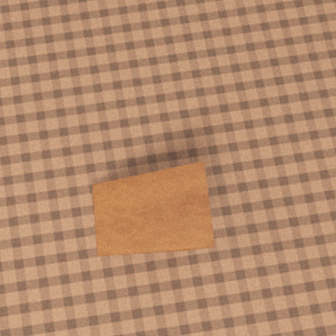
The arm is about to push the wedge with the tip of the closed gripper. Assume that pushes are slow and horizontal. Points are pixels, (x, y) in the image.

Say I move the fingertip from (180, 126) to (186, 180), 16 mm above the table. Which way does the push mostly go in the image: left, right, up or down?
down

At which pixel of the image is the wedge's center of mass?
(157, 213)

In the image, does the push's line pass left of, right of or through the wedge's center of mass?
Right of it

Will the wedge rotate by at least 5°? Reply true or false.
true
